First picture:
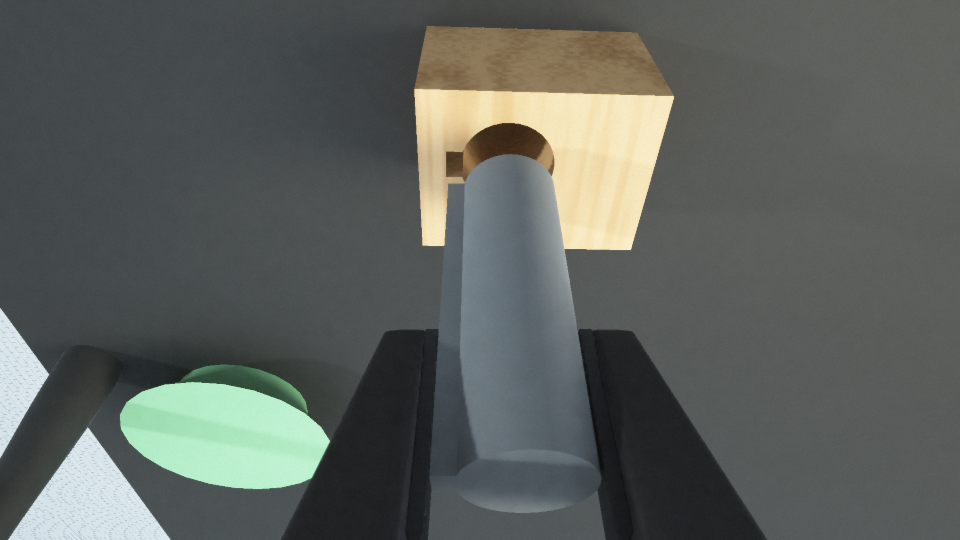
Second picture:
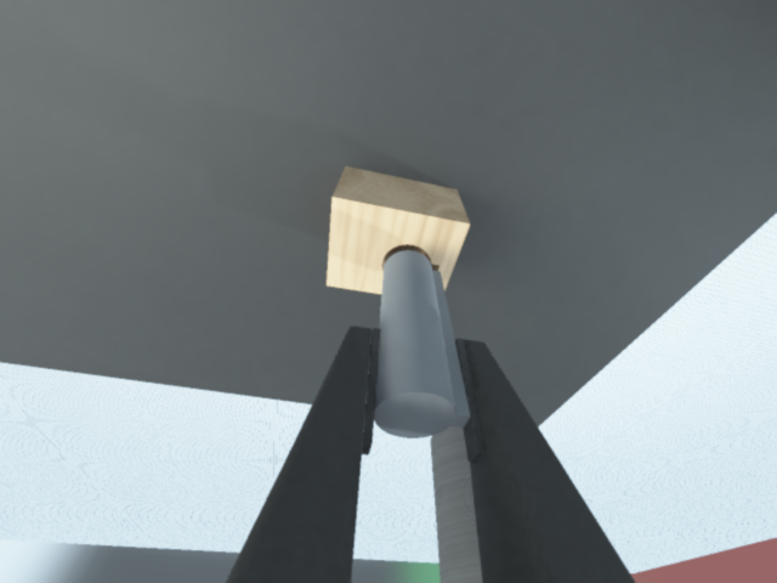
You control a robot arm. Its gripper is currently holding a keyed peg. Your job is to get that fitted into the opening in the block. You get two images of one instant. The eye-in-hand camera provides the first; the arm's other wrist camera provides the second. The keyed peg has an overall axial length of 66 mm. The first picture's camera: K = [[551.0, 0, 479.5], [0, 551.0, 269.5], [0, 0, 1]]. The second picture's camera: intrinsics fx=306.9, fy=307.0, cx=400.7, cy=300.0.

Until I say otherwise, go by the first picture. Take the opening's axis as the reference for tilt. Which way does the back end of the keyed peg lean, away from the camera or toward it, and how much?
Away from the camera, 2.4 degrees.
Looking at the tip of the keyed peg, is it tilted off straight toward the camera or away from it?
Toward
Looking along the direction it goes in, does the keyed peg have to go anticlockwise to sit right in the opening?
No
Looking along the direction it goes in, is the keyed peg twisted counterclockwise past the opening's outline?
Yes.
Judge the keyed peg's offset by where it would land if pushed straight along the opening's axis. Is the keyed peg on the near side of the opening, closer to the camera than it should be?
No
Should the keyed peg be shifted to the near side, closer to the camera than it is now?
Yes
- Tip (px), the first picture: (508, 193)
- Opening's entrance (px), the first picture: (507, 165)
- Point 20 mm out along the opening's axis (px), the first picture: (510, 218)
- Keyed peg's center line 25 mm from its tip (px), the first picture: (513, 273)
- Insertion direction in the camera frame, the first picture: [0.00, -0.68, 0.73]
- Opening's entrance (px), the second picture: (406, 266)
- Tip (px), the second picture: (407, 272)
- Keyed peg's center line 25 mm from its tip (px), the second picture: (409, 310)
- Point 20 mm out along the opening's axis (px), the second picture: (407, 294)
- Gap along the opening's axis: 7.7 mm
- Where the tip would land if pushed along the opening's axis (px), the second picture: (407, 261)
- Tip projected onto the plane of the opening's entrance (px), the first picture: (507, 174)
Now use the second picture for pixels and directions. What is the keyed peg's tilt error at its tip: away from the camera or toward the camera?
The tip is off by 2.4° away from the camera.
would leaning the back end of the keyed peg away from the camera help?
yes
